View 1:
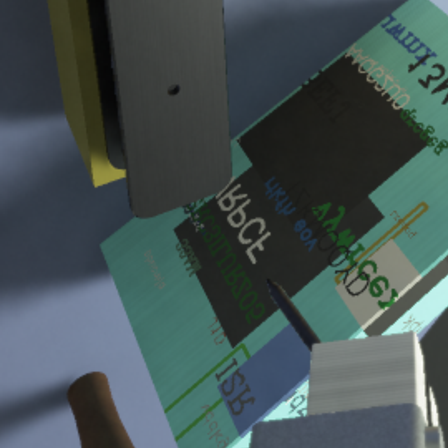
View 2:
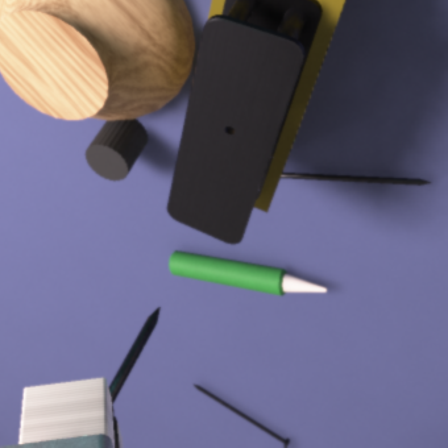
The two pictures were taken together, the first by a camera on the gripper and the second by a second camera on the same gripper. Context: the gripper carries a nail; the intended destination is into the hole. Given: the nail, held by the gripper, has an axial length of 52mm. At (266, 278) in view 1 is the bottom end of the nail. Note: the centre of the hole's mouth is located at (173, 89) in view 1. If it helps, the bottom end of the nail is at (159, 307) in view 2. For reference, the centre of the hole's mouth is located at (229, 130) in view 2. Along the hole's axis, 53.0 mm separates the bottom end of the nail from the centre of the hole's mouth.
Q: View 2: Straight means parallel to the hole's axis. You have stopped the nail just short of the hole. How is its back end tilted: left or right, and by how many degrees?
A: Left, 3°
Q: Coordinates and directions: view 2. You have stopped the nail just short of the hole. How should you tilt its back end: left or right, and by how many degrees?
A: Right, 3°
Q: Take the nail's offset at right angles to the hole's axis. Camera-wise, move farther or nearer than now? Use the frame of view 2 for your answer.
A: Farther
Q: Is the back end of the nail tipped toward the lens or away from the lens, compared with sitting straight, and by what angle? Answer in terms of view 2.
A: Away from the lens, 3°
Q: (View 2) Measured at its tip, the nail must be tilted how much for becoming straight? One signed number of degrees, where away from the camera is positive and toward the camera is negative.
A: +3°
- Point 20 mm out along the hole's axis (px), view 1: (208, 146)
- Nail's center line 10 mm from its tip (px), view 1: (298, 322)
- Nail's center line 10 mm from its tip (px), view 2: (135, 350)
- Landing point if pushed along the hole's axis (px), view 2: (241, 133)
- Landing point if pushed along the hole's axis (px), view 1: (160, 96)
